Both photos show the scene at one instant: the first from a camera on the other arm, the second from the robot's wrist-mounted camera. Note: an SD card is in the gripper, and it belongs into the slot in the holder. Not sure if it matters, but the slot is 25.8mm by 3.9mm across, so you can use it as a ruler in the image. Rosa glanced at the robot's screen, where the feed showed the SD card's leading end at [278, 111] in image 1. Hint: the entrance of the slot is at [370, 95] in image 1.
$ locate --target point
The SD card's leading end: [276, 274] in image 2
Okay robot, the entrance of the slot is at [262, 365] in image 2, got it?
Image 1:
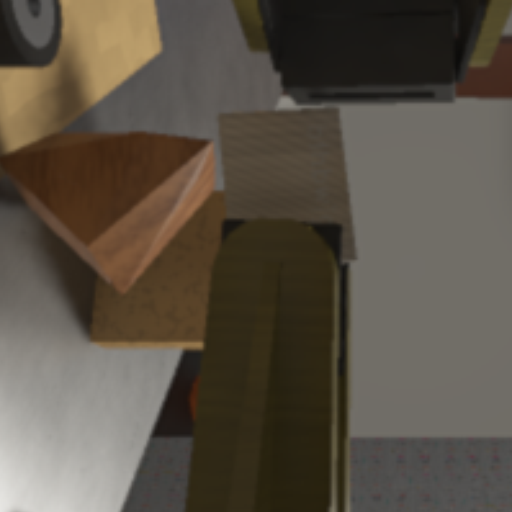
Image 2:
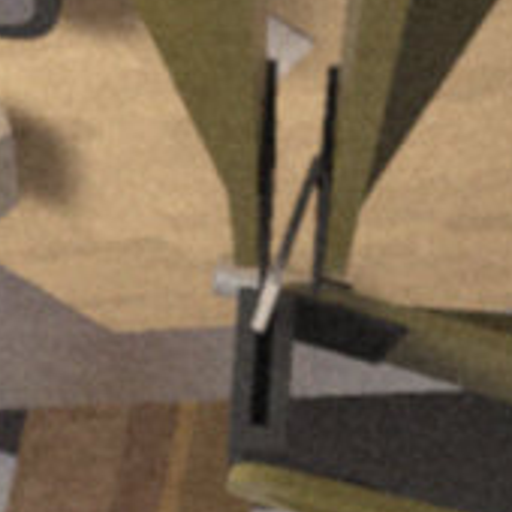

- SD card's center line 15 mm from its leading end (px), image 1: [286, 183]
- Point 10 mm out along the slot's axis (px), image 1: [369, 144]
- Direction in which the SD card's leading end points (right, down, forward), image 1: [-0.13, -0.98, 0.17]
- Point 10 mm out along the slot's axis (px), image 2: [263, 347]
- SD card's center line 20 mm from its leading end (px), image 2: [288, 242]
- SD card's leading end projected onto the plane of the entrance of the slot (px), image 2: [276, 282]
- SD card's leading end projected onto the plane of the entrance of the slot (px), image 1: [279, 94]
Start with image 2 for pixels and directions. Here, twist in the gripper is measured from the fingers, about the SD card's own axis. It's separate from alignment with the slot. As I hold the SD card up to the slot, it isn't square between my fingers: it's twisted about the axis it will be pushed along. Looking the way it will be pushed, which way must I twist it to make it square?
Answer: Counterclockwise
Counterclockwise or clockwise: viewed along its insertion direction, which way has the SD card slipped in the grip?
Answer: It has slipped clockwise in the grip.
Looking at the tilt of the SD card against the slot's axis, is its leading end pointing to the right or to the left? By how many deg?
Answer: 4° left
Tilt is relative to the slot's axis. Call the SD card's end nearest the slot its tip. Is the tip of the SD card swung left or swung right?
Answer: It's swung left.
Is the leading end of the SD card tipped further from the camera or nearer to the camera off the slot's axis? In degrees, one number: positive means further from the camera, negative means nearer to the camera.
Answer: 8
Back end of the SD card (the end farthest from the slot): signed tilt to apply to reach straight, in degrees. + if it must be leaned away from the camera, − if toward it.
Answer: 8°
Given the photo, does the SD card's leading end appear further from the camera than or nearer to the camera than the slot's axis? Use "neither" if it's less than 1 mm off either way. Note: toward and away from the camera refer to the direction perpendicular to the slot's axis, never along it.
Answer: Further
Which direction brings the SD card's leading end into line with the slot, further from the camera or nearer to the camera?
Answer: Nearer
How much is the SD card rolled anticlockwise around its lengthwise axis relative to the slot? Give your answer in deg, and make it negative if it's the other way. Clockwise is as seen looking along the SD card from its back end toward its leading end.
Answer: -15
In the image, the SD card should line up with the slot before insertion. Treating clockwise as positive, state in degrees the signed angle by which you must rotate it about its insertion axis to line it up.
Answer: -15°
